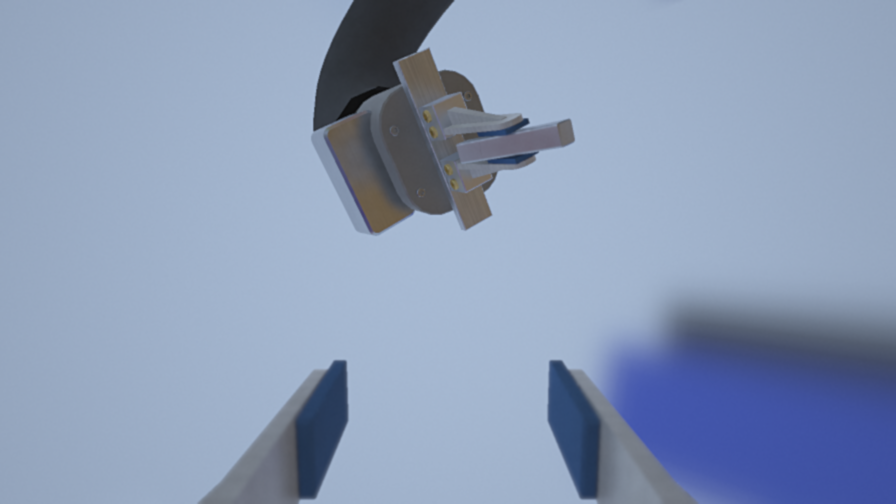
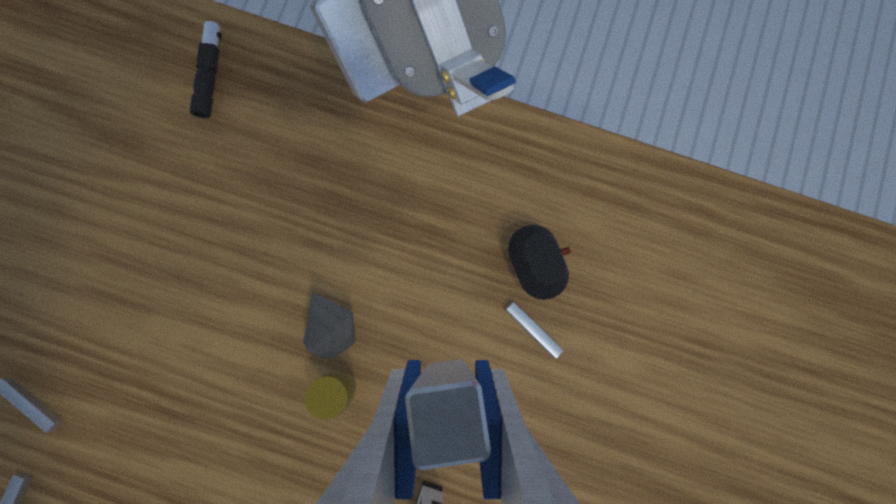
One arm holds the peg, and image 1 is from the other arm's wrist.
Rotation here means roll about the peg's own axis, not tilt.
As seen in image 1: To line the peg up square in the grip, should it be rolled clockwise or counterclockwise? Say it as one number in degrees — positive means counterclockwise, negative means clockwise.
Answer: 8
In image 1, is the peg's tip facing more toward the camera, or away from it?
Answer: toward
